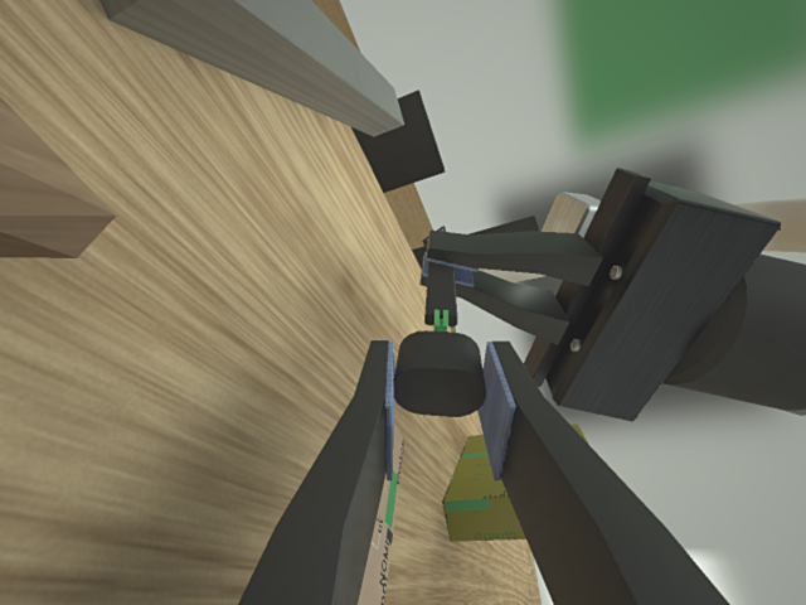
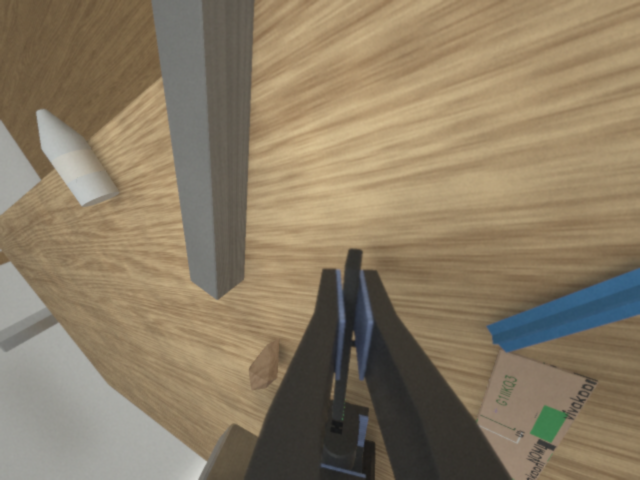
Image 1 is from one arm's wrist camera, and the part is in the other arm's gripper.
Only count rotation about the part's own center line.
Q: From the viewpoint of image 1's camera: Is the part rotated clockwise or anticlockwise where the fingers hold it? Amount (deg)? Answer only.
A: 11 degrees anticlockwise
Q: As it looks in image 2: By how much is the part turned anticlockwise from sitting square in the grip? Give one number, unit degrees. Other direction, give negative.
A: -11
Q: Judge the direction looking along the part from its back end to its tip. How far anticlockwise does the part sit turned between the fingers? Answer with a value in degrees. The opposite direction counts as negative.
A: -11
